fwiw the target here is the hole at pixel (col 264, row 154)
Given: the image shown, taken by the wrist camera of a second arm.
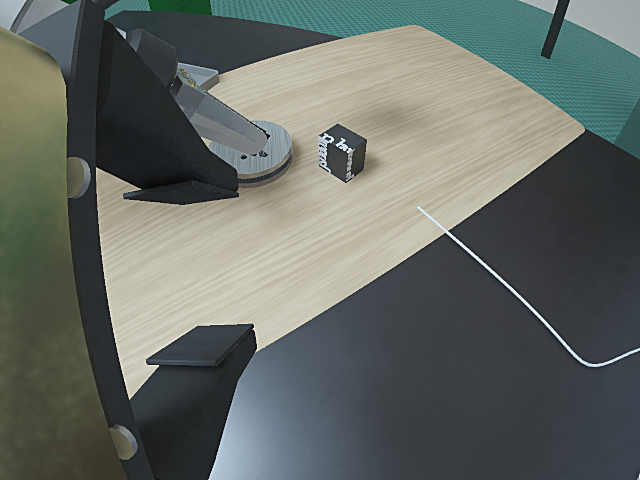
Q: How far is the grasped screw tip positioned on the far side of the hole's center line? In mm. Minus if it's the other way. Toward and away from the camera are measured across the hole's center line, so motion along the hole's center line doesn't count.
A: -11
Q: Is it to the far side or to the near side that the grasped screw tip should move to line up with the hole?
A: Far side
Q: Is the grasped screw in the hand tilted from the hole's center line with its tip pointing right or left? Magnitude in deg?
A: Hard to tell from this view: somewhere between 16° left and 33° right. A closer look or another angle would help.
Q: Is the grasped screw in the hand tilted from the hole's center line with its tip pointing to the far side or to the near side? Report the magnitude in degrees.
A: Unclear from this view: somewhere between 33° to the near side and 28° to the far side. A closer look or another angle would help.
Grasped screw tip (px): [261, 155]
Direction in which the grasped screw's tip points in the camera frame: [0.04, 0.63, 0.78]
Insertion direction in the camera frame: [0.00, 0.58, 0.81]
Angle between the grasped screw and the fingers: 41°
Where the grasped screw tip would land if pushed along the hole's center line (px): [263, 163]
